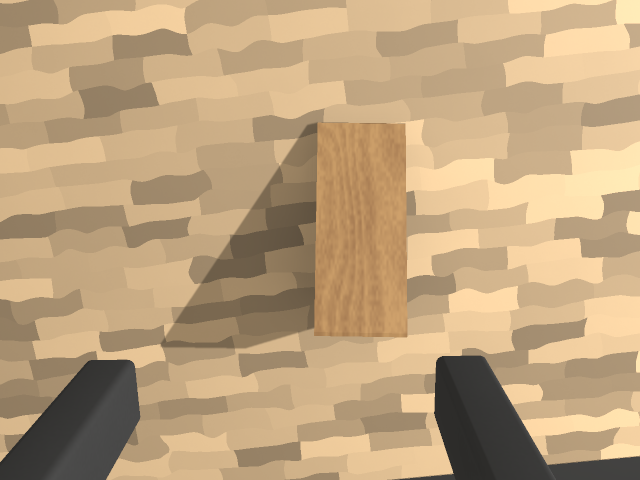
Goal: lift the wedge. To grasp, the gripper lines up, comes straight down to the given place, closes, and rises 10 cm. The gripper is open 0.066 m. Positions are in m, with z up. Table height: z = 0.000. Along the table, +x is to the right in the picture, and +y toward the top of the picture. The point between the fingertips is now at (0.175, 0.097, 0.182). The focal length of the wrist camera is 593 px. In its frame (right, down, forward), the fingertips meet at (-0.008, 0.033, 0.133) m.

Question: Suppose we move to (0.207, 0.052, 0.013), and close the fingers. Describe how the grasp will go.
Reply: It's held firmly, and lifts cleanly.

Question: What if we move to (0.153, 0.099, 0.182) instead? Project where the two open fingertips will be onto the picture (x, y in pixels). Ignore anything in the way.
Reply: (40, 376) and (334, 373)
